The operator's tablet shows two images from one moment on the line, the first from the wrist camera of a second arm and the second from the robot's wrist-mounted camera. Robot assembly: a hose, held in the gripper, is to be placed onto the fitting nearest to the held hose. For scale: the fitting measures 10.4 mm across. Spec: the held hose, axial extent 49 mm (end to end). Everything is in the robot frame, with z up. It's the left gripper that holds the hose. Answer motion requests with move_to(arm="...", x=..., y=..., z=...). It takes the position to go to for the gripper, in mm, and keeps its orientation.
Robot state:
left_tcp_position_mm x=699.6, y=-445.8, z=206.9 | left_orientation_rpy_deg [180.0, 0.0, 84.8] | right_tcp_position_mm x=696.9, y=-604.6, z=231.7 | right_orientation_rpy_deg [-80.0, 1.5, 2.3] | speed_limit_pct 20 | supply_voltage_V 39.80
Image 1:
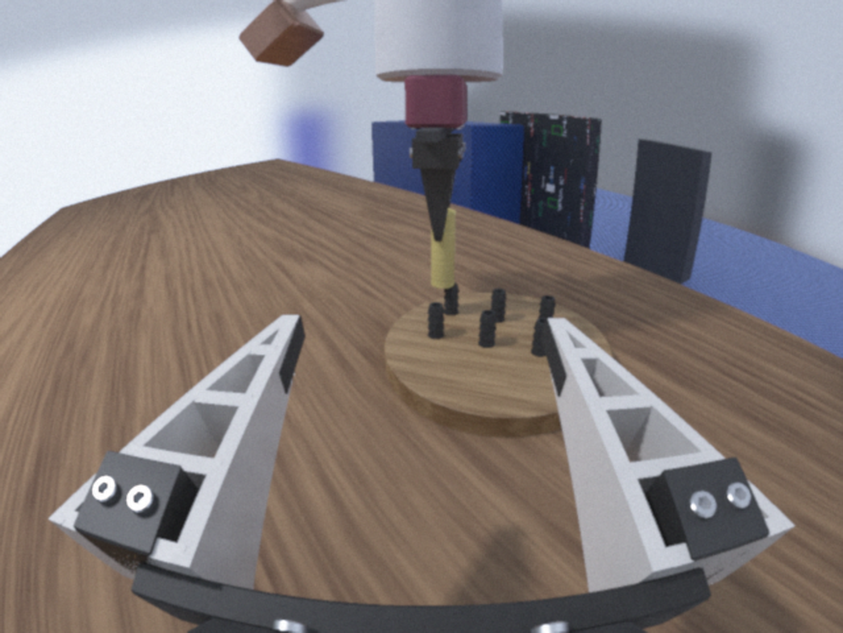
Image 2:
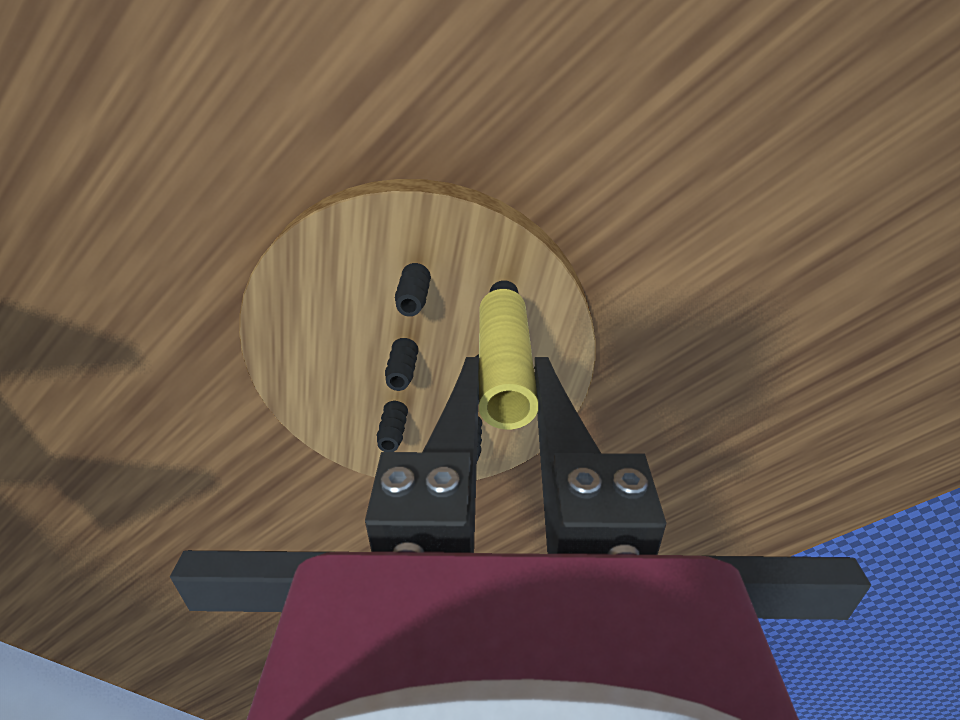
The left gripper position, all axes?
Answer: x=699.6, y=-445.8, z=206.9

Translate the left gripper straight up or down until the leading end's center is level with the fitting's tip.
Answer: move_to(arm="left", x=699.6, y=-445.8, z=206.6)
